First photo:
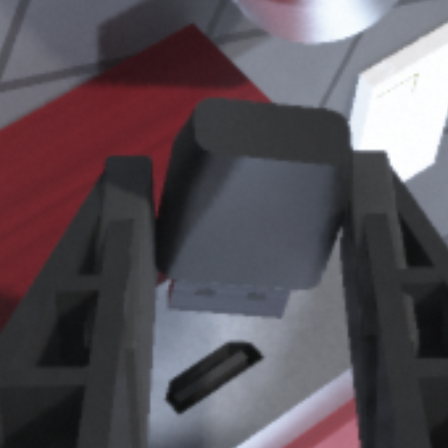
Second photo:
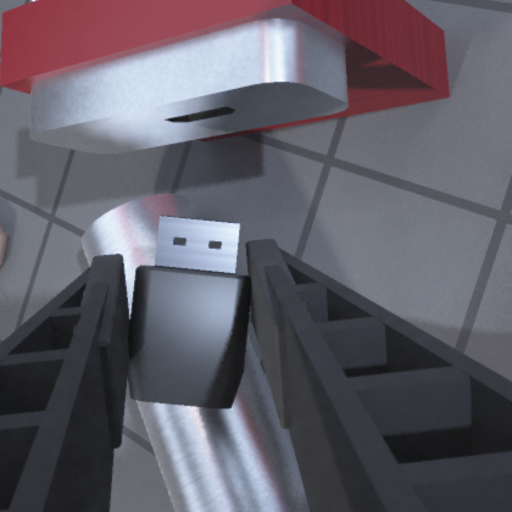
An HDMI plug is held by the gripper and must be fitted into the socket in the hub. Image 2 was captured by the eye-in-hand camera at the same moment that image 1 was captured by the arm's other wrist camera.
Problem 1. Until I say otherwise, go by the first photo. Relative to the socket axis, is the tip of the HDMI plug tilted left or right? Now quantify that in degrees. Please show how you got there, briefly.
Tip at [224, 300]
30 mm back along its center line: [271, 138]
If it were straight, that would be at [239, 153]
The difference has a component of 30.8 px right
At about 9.28 px/mm, that's 30.8 / 9.28 = 3.3 mm
Its tail end leans asin(3.3 / 30) = 6° that way, so its tip points left
=> 6° left
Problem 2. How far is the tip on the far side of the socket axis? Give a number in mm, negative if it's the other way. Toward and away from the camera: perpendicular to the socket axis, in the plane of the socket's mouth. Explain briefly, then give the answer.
The first photo: tip at [224, 300], socket at [211, 373]
The second photo: tip at [199, 219], socket at [202, 115]
Let g be the gap along the axis, d the offset away from the first photo's camera, and s the offset to the right in the first photo
s ≈ 0.8 mm
In the first photo it looks 9.0 mm out along the axis: 0.49 g + 0.87 d = 9.0
In the second photo it looks 18.3 mm out along the axis: 0.97 g + 0.25 d - 0.03 s = 18.3
Solving: g = 19.0 mm, d = -0.3 mm
=> -0.3
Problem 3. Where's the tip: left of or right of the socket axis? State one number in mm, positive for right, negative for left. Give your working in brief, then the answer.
Tip at [224, 300], socket at [211, 373]
Gap along the axis ≈ 19.0 mm
Pushed straight in, it lands at [216, 376]
Its miss has a component of 5.8 px right
Scale that way ≈ 7.63 px/mm
Offset = 5.8 / 7.63 = 0.8 mm
=> 0.8
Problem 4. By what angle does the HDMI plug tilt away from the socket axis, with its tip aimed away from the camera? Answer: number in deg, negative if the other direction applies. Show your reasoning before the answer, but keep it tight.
Tip at [224, 300]
30 mm back along its center line: [271, 138]
If it were straight, that would be at [239, 153]
The difference has a component of 20.1 px away from the camera
At about 7.41 px/mm, that's 20.1 / 7.41 = 2.7 mm
Its tail end leans asin(2.7 / 30) = 5° that way, so its tip points towards the camera
=> -5
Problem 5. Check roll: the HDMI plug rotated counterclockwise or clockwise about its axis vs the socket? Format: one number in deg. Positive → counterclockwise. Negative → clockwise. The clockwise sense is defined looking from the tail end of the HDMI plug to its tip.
-38
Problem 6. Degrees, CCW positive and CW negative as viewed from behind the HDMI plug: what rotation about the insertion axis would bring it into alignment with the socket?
38°
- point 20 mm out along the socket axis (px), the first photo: [218, 292]
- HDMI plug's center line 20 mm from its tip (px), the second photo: [188, 334]
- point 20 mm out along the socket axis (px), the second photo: [204, 225]
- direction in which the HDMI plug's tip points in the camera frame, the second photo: [0.10, -0.99, 0.14]
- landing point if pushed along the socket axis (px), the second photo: [198, 115]
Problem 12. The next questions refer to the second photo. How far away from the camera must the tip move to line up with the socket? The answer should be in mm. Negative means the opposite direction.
0.4
